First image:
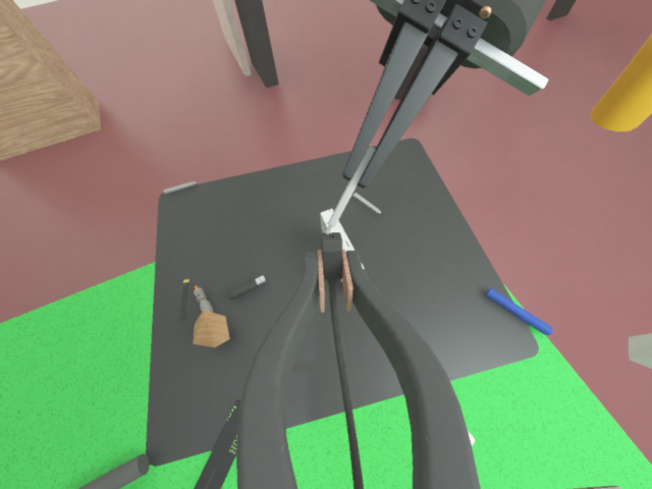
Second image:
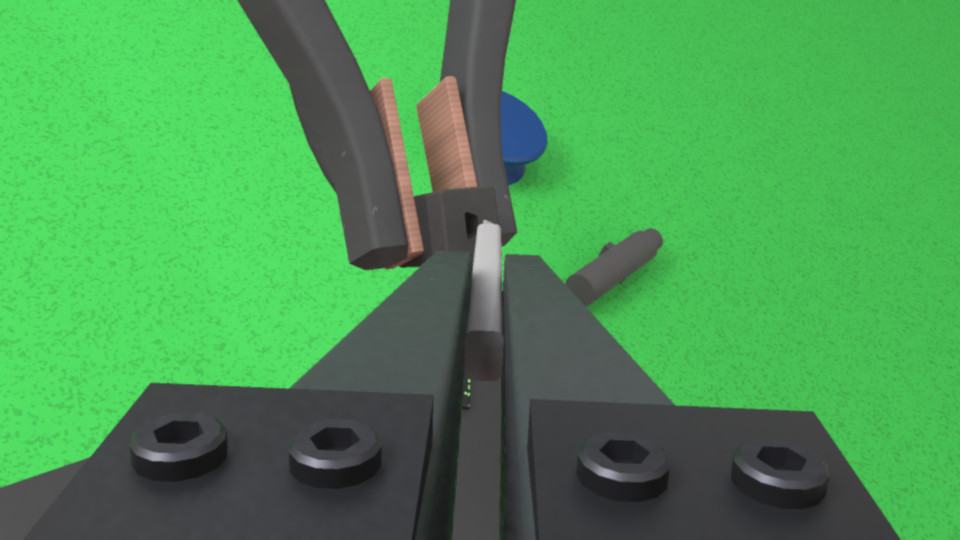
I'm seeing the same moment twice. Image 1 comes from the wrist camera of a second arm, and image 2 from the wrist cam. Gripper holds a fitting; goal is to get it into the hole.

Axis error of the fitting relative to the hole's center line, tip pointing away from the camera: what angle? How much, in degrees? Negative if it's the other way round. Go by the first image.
-21
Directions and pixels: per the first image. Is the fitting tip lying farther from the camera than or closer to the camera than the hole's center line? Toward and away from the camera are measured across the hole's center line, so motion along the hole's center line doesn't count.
farther
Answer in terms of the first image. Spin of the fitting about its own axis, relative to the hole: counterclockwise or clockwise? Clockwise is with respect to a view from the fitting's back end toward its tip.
clockwise
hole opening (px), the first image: (331, 236)
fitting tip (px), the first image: (326, 233)
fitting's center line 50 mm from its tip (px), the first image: (368, 154)
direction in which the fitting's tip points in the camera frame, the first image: [-0.47, 0.88, 0.02]
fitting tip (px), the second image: (489, 231)
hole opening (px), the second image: (472, 225)
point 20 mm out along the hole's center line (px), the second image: (528, 217)
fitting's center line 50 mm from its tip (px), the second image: (484, 345)
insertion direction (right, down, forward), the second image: [-0.47, 0.01, 0.88]
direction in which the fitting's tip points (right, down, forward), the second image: [0.02, -0.34, 0.94]
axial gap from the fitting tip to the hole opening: 1 mm
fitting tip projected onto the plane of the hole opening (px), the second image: (485, 231)
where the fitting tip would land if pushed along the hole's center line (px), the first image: (326, 235)
